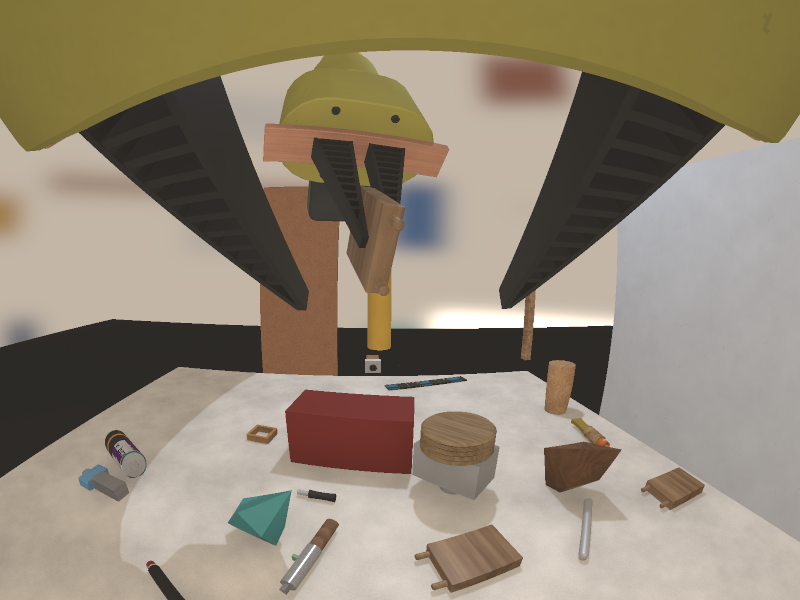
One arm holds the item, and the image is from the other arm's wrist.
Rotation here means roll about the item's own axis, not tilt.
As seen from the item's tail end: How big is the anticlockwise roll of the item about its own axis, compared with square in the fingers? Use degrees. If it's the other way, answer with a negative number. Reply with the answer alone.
+3.6

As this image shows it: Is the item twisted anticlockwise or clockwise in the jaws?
clockwise
